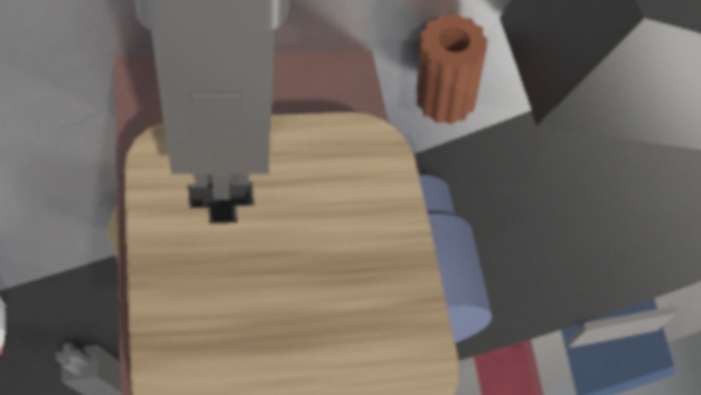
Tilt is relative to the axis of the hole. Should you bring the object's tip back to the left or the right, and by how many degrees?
The left, 5°
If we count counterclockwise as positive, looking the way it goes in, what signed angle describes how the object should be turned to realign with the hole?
6°
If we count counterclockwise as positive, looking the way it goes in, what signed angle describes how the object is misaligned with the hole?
-6°
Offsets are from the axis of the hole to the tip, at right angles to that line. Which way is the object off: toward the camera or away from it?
Away from the camera, 3 mm.
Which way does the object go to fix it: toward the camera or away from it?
Toward the camera, 3 mm.
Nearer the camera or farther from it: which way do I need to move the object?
Nearer the camera.
